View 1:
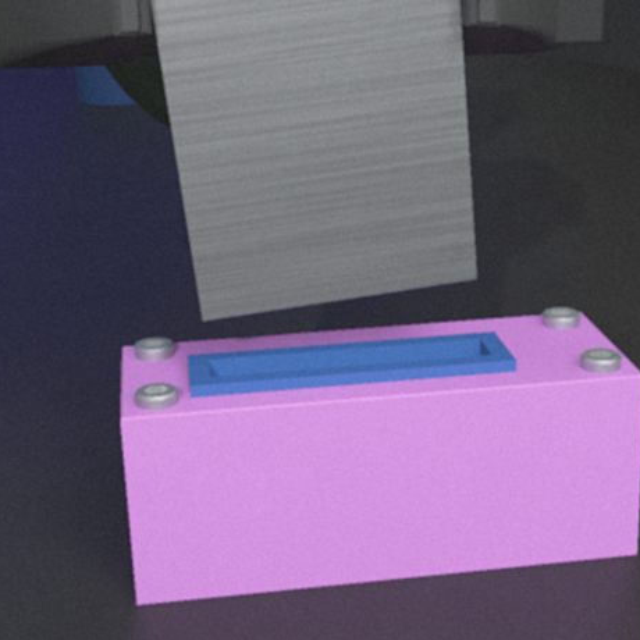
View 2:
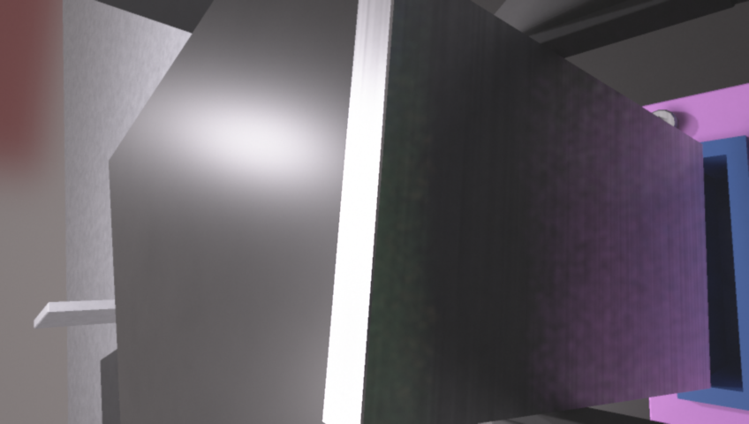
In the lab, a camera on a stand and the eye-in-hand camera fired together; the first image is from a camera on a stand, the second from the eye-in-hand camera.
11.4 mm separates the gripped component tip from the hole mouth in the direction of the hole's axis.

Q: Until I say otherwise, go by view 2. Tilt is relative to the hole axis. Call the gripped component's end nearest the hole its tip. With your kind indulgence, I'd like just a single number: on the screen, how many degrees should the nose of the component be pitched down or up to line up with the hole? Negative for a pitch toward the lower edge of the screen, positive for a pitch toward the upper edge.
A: +5°

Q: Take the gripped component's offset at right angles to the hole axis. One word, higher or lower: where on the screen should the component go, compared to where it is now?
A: lower

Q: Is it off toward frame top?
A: Yes

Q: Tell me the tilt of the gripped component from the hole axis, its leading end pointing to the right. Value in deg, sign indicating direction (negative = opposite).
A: 6

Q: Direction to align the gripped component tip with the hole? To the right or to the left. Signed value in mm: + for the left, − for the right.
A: -1.0

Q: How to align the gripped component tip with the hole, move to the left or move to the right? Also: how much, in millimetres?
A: right, 1.0 mm
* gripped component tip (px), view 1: [338, 292]
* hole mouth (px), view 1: [349, 357]
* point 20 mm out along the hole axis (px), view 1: [345, 238]
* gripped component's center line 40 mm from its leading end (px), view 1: [310, 43]
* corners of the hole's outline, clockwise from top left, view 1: [207, 359], [480, 338], [492, 354], [210, 377]
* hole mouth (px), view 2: [710, 270]
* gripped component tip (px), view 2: [688, 261]
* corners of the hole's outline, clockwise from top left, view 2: [681, 160], [726, 154], [743, 392], [694, 384]
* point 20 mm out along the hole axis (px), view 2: [681, 270]
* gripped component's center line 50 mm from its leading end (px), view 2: [520, 221]
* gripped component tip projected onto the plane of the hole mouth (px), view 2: [704, 262]
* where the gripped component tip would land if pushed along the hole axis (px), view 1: [340, 360]

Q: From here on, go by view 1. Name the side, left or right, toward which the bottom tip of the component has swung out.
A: right

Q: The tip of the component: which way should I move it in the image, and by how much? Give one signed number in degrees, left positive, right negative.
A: 4°
